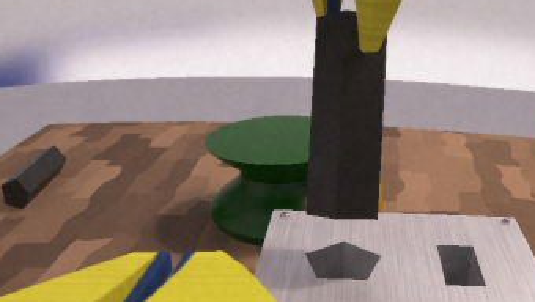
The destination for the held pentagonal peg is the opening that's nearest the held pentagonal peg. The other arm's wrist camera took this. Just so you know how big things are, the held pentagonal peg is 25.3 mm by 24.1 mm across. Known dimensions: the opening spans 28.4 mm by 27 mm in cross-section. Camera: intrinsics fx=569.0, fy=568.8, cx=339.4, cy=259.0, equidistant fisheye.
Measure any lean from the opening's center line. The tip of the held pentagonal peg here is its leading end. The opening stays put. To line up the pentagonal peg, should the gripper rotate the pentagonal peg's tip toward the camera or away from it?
Rotate the tip 22° away from the camera.
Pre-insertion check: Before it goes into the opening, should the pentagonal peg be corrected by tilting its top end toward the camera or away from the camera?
Its top end should be tilted 22° toward the camera.
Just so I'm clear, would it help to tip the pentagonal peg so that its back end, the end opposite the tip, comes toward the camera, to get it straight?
Yes
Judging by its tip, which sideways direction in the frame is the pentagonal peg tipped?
Left
